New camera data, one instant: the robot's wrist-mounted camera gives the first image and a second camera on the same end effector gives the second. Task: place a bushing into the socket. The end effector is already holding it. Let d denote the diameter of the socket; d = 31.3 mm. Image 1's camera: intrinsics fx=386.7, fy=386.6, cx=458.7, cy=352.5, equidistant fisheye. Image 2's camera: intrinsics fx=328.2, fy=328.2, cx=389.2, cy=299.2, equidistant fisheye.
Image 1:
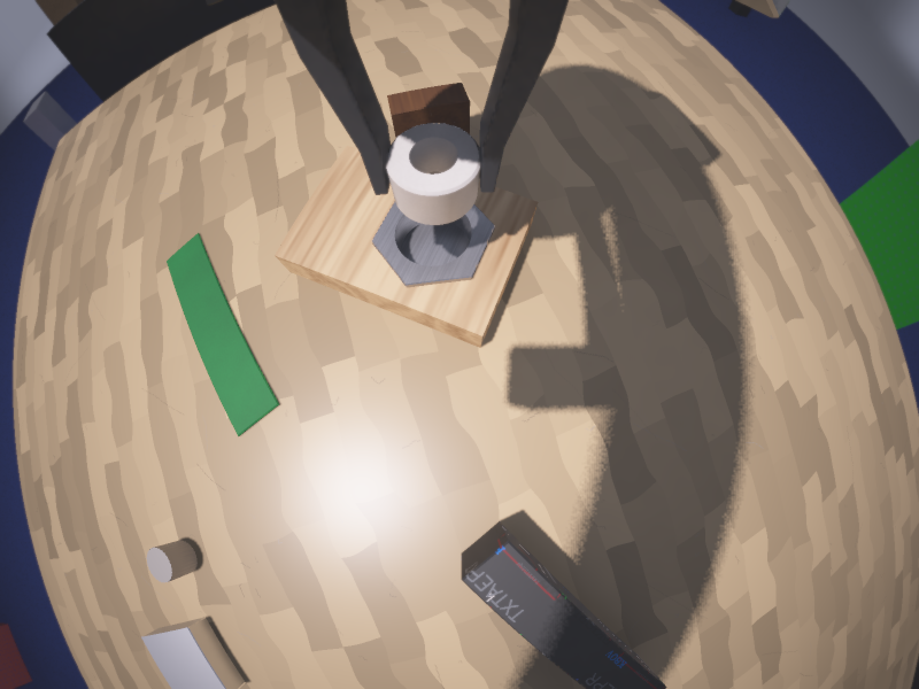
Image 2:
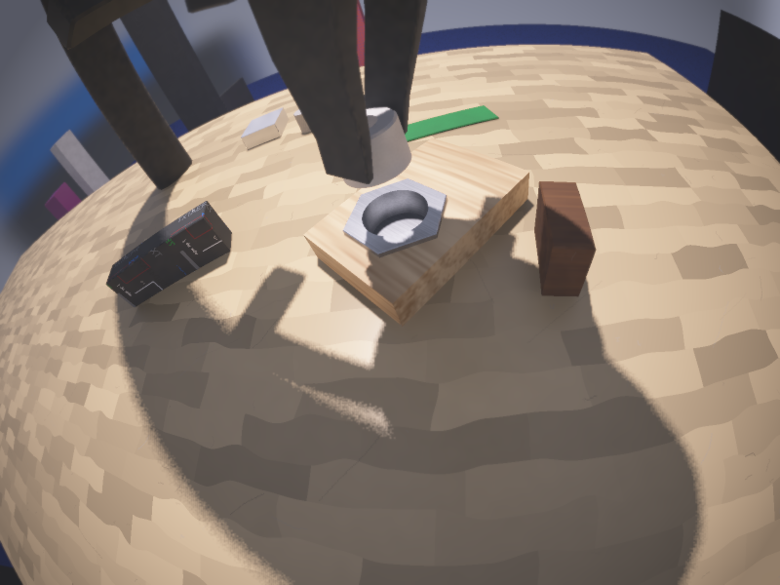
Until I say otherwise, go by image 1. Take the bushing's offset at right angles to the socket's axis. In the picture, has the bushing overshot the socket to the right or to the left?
It has overshot to the right.

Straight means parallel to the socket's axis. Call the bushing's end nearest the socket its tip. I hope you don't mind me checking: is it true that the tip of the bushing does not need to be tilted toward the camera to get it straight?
No
